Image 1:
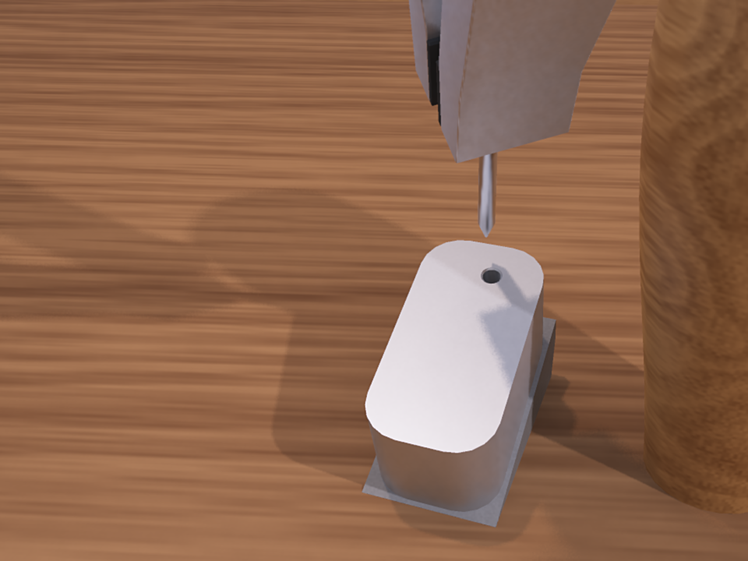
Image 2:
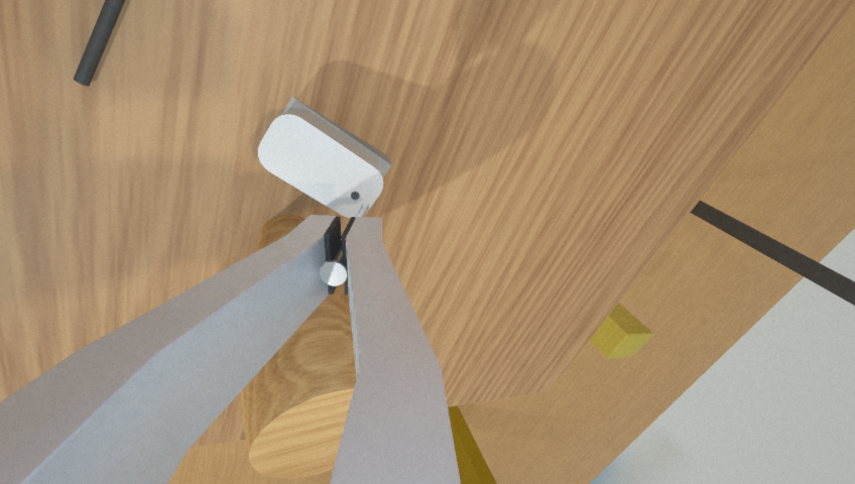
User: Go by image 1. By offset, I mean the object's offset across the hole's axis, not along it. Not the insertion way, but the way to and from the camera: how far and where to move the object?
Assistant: 6 mm closer to the camera

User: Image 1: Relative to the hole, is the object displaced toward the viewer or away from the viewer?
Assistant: Away from the viewer

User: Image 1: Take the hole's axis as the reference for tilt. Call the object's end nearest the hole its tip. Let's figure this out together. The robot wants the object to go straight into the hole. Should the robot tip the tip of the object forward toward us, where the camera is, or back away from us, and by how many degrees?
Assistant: Forward toward us, 8 degrees.

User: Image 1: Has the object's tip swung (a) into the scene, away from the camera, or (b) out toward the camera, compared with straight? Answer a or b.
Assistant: a

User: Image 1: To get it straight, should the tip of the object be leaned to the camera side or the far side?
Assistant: Lean it 8° to the camera side.

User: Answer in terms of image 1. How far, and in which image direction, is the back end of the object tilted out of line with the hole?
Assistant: 3° to the right

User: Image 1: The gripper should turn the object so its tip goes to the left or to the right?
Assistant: So the tip goes to the right.

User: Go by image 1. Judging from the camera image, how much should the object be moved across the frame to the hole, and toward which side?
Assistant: 1 mm toward the right
